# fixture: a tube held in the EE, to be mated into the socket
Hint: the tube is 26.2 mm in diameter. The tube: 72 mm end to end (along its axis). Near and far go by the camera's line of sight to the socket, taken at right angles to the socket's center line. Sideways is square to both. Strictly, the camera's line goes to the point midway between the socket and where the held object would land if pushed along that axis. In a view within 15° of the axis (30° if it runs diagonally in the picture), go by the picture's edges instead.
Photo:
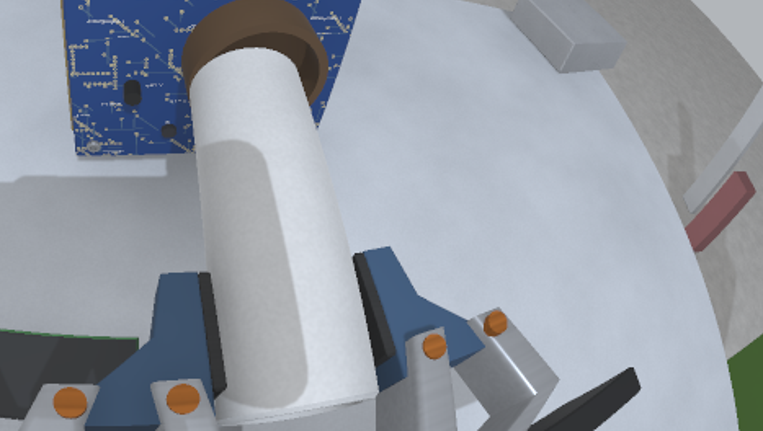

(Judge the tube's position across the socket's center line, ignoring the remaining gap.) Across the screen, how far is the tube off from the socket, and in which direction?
3.8 mm to the left

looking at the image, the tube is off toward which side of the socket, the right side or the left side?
the left side

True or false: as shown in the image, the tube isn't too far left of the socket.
False

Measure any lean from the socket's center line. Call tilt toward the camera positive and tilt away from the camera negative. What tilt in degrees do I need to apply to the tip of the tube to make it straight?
-3°

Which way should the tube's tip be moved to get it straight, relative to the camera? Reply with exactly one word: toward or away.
away

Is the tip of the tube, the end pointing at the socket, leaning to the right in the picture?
Yes

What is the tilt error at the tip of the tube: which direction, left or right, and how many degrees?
Right, 5°

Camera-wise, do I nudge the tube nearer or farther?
farther

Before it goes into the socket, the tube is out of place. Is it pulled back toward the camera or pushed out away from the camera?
Pulled back

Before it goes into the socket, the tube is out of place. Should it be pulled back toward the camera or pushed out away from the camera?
Pushed out
